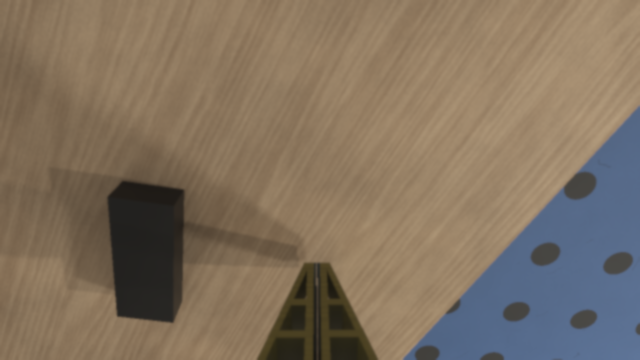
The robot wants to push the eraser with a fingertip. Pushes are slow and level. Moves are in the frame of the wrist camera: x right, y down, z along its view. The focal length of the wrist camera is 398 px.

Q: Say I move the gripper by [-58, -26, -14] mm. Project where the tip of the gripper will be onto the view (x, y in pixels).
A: [144, 205]

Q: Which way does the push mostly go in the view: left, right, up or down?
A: left

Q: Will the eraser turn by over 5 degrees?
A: Yes
